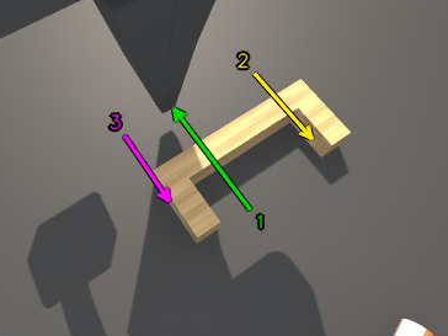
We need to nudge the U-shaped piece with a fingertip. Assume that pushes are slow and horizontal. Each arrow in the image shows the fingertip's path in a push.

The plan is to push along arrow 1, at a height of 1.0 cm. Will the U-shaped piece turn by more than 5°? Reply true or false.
true

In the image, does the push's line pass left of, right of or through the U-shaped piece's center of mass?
Left of it

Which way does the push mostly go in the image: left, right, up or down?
up

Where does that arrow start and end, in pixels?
From (249, 208) to (174, 109)
